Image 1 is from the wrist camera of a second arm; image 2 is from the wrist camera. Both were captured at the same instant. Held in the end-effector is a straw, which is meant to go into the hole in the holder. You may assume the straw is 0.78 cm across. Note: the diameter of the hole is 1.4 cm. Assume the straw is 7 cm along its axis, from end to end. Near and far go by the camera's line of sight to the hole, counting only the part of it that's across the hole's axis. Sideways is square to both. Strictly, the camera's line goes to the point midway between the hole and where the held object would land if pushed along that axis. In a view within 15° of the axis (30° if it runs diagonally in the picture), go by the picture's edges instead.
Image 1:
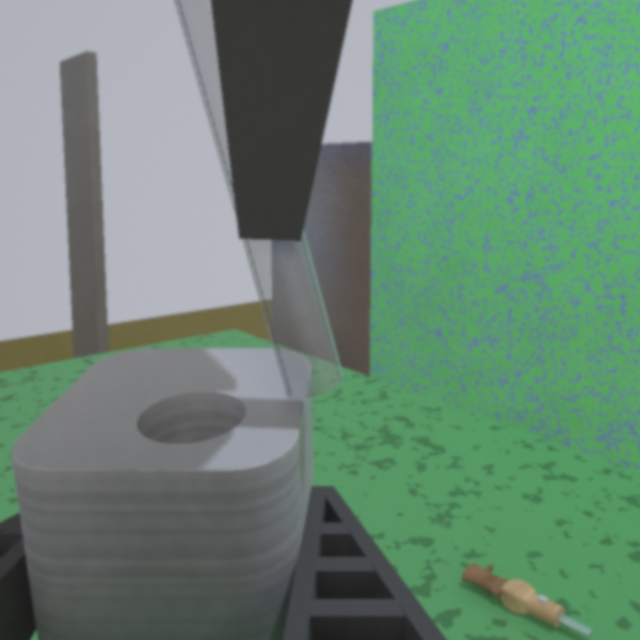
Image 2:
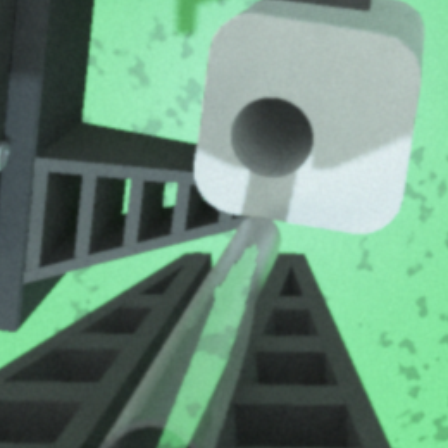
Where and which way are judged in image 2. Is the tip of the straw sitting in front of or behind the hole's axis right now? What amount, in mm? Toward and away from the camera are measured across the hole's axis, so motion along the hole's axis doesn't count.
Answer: 15.0 mm behind

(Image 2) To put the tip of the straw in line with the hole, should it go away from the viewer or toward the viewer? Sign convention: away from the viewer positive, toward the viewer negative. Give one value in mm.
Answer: -15.0

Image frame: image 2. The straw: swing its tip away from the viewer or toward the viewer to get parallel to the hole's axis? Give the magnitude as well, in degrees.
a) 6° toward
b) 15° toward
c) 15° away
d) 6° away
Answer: b

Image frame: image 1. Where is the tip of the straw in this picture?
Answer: (315, 386)

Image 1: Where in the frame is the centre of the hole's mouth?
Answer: (192, 415)

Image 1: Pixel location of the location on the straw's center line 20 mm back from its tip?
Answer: (274, 240)

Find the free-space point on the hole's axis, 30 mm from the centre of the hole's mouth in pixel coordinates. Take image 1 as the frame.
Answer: (177, 190)

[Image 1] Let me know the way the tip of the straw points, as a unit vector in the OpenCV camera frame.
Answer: [0.25, 0.96, 0.14]

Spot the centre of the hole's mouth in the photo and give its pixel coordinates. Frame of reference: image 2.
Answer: (272, 137)

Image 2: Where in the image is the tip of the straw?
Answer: (257, 240)

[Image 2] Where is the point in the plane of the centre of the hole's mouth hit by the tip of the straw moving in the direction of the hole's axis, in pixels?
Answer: (263, 229)

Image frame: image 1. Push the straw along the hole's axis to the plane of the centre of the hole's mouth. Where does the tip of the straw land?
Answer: (315, 413)

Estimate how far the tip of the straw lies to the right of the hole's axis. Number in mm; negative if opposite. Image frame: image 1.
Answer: +16.1

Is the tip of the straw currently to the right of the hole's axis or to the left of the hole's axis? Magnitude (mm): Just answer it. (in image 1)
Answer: 16.1 mm right
